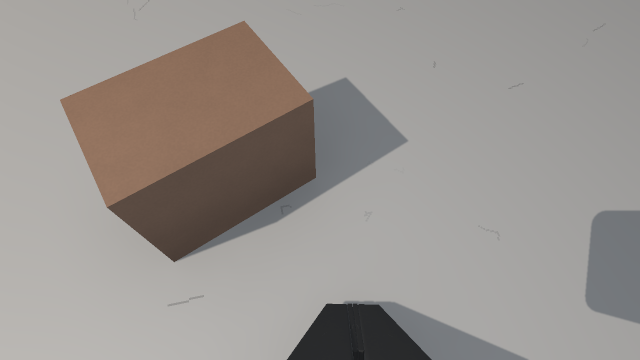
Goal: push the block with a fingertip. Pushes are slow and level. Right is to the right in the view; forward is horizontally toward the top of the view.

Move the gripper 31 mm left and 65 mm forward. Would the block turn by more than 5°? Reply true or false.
true
